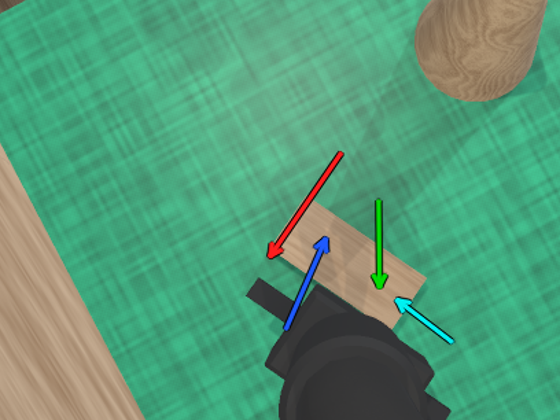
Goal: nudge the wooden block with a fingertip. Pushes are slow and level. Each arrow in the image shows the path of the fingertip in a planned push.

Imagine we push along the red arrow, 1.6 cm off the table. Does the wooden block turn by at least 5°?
Yes
